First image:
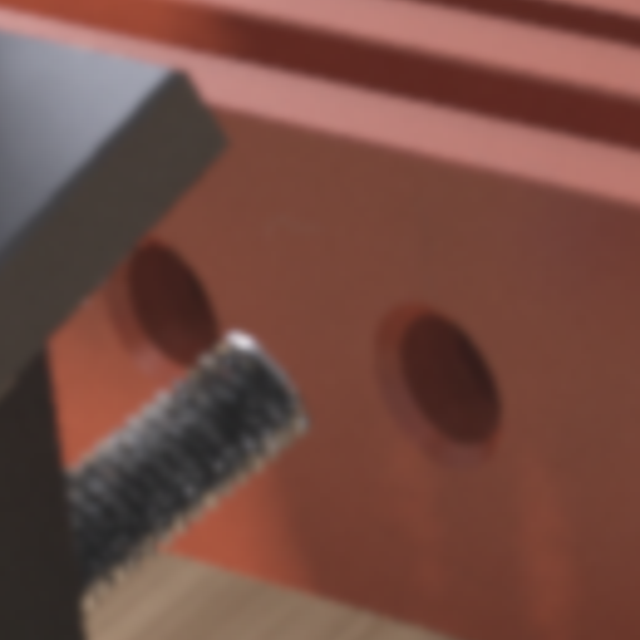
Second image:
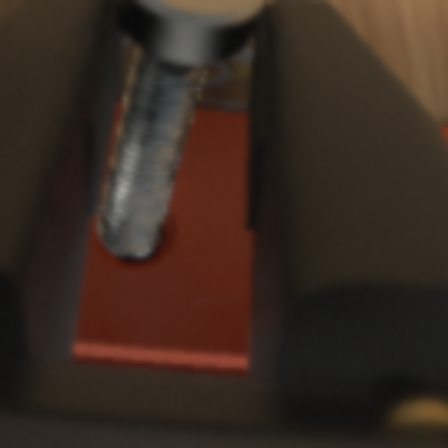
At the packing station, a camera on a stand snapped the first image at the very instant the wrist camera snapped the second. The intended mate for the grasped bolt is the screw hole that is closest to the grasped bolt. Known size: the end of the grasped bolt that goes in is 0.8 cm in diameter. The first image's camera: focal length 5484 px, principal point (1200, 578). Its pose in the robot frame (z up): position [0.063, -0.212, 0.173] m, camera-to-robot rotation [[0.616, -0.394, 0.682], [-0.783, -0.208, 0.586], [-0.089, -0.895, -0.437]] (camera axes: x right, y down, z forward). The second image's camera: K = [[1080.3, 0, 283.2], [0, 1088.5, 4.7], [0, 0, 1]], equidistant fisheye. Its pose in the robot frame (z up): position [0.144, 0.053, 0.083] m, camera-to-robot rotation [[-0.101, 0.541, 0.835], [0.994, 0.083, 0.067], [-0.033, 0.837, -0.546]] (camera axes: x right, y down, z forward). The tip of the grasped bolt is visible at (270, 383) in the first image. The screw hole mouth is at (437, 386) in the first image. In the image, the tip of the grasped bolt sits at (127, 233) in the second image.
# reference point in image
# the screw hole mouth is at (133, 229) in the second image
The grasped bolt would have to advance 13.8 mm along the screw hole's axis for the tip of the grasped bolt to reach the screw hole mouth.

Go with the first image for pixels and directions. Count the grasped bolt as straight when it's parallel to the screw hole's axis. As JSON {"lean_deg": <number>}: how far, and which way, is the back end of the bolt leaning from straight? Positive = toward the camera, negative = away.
{"lean_deg": -17}

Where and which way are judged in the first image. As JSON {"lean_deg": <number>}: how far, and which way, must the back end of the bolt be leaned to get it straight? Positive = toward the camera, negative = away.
{"lean_deg": 17}

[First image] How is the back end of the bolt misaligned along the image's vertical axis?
Tilted down

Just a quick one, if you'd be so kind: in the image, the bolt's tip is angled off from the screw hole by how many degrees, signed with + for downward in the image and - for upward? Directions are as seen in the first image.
-12°

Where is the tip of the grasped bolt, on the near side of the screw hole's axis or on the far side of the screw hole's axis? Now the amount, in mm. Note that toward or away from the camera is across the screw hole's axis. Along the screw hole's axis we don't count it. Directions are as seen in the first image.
near side, 3 mm

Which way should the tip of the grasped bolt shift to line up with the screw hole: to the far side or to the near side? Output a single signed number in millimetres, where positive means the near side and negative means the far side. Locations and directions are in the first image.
-3

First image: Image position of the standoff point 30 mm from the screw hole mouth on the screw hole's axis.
(97, 563)

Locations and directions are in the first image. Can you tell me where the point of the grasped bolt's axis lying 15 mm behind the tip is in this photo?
(94, 526)

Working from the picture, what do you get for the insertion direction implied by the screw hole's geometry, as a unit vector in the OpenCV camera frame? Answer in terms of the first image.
[0.62, -0.39, 0.68]

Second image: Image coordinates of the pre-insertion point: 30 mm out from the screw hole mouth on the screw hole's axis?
(127, 134)

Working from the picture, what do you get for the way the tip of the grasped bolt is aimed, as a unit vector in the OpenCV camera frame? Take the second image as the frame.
[-0.25, 0.75, 0.60]

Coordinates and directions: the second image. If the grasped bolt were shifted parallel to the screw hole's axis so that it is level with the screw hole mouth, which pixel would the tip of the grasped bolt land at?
(130, 268)

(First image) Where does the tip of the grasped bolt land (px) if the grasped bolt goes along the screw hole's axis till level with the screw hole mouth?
(423, 305)
